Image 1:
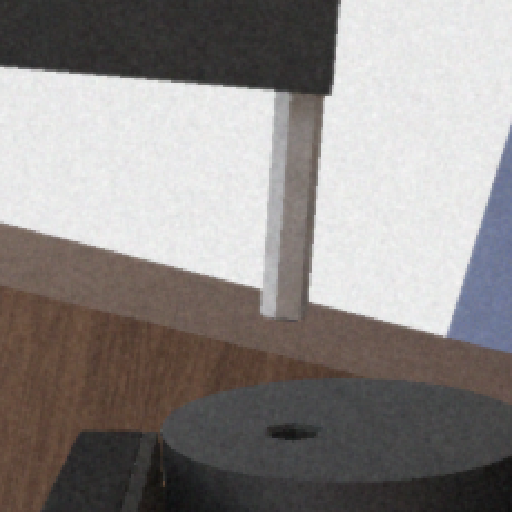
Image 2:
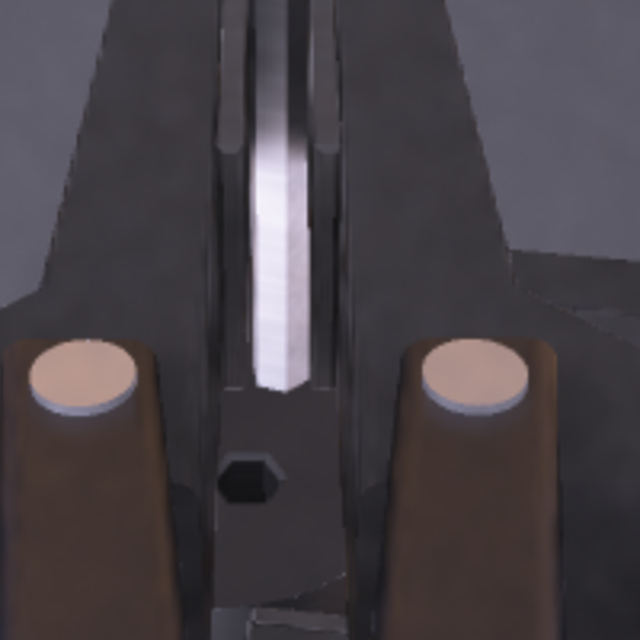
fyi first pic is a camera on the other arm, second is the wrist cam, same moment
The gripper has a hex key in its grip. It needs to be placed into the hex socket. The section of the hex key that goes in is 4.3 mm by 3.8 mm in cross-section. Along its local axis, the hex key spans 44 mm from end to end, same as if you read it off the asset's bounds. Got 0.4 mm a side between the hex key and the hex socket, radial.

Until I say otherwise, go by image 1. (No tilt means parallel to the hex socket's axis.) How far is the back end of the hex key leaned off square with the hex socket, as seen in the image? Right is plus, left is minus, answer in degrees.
5.0°
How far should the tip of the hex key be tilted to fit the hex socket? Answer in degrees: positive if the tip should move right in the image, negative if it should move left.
+5.0°
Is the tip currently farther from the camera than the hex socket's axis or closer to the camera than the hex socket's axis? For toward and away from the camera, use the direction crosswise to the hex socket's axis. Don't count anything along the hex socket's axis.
closer
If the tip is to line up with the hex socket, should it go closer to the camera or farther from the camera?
farther
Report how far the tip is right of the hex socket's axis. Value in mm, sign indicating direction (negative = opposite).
-1
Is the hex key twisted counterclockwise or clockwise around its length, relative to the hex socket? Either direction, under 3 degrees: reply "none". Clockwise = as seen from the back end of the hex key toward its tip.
clockwise
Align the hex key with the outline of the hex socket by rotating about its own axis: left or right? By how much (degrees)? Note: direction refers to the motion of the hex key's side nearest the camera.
19.9 degrees right
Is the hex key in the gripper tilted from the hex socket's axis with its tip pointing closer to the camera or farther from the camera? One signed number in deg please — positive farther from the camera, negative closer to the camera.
0.5
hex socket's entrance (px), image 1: (293, 431)
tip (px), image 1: (284, 317)
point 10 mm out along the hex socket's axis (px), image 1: (292, 327)
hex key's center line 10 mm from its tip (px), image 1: (292, 204)
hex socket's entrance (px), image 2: (247, 477)
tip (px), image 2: (280, 376)
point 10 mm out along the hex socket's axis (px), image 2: (245, 385)
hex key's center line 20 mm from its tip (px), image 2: (280, 149)
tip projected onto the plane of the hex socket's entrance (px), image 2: (281, 483)
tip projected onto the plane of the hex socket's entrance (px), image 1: (285, 439)
